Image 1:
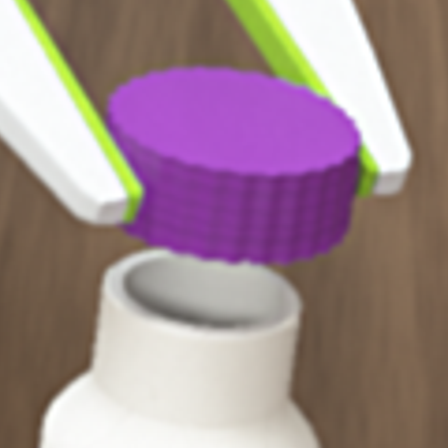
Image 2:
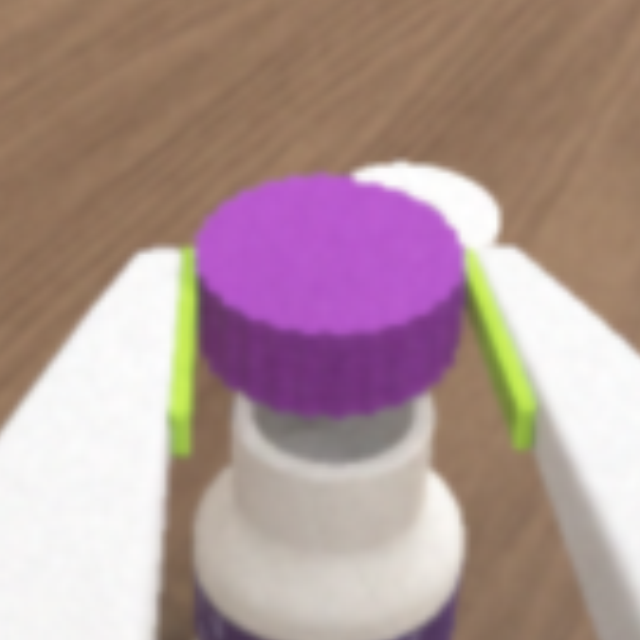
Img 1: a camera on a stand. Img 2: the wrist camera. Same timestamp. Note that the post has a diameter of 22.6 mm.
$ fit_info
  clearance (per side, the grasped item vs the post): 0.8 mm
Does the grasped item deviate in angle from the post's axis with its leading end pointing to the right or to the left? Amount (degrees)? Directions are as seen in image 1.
0°
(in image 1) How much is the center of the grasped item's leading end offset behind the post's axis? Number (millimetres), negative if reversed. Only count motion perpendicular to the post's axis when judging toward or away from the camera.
-0.1
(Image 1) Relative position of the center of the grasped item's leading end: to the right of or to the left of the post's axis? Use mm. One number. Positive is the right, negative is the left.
+1.0
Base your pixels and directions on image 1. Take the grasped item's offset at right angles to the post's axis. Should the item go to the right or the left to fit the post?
It should go to the left.
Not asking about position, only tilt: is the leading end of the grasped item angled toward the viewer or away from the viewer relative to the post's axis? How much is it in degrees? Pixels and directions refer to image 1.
0°
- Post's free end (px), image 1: [202, 290]
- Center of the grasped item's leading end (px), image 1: [223, 209]
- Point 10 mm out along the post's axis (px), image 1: [213, 211]
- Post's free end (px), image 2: [333, 408]
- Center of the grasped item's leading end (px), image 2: [328, 332]
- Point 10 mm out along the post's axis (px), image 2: [335, 339]
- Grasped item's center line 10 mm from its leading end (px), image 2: [330, 257]
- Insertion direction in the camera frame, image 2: [0.00, 0.91, 0.42]
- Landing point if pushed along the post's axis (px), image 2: [325, 405]
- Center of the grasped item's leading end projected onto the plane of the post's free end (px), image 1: [211, 292]
